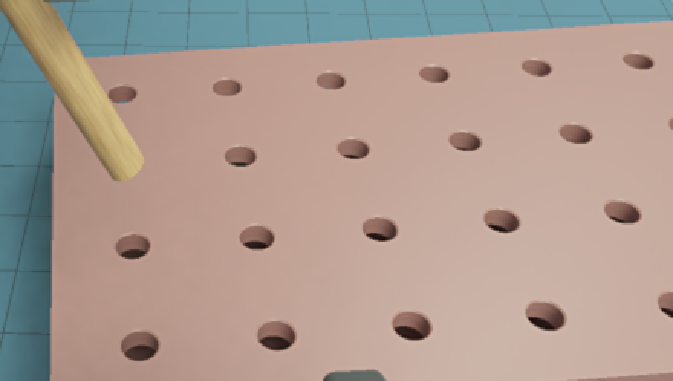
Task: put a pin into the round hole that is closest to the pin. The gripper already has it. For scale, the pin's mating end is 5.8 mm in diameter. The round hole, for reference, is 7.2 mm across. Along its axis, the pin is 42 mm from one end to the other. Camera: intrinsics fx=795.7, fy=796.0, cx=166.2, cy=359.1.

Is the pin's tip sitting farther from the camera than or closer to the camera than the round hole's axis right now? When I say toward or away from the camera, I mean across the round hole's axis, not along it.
farther
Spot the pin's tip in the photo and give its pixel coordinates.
(126, 166)
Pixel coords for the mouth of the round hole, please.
(139, 344)
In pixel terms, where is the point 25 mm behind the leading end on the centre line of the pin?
(40, 30)
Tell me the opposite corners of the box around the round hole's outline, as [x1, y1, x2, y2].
[120, 329, 158, 360]
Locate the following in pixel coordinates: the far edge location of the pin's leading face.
(125, 153)
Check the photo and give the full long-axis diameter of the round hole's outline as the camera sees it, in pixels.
38 px
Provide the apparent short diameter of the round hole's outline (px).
30 px
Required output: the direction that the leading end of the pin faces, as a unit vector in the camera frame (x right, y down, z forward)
[0.39, 0.50, 0.77]
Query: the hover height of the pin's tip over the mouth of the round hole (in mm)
40.4 mm
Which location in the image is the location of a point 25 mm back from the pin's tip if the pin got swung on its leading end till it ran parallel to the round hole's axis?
(114, 9)
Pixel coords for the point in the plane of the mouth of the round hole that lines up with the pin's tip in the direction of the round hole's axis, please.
(139, 331)
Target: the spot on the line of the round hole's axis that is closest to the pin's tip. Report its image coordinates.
(126, 180)
